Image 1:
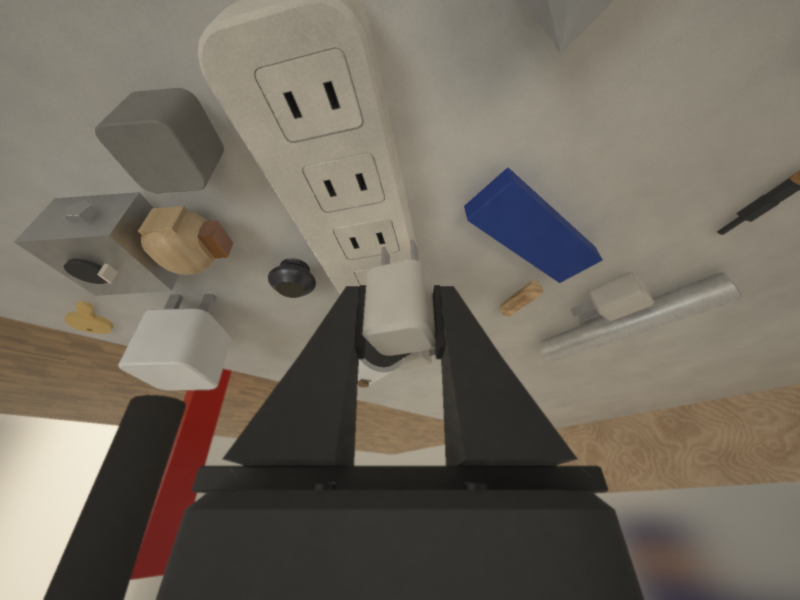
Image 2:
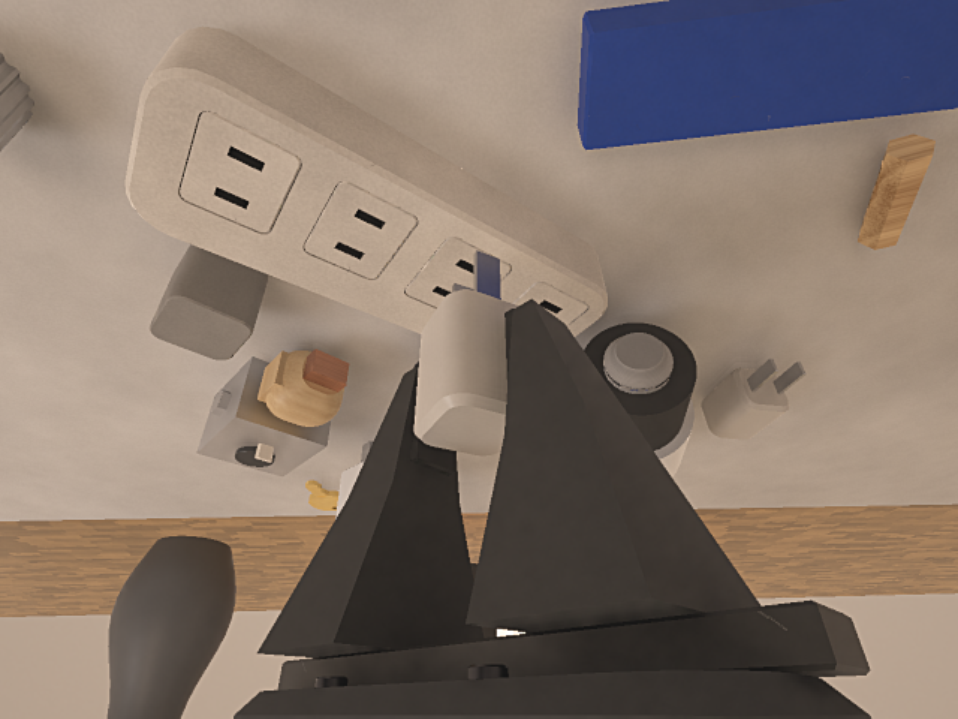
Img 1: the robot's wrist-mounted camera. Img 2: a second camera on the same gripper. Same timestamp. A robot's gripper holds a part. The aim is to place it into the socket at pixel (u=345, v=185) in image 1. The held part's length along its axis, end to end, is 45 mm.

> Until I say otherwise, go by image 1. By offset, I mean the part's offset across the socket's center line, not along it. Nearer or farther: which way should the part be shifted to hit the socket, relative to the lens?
Nearer

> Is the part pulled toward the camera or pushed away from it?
pushed

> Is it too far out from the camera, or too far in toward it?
Too far out from the camera, 20 mm.

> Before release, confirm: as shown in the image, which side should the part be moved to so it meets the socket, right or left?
Left

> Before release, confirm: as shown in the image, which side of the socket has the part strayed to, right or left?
Right

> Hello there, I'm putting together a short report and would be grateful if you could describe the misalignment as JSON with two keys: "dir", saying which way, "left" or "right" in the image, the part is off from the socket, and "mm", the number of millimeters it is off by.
{"dir": "right", "mm": 22}

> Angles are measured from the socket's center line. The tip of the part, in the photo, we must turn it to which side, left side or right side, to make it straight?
left

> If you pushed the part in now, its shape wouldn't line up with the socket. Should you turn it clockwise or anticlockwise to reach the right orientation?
Turn it clockwise.

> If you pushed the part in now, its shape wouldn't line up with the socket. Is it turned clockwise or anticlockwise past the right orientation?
It's turned anticlockwise past it.

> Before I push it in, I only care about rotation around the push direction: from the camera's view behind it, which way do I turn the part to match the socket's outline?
Clockwise

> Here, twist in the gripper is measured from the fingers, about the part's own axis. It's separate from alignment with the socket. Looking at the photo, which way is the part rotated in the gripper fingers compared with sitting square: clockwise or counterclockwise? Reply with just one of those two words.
counterclockwise

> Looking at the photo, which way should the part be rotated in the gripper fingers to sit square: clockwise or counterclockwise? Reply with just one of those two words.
clockwise

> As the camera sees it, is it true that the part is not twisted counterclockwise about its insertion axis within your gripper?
No
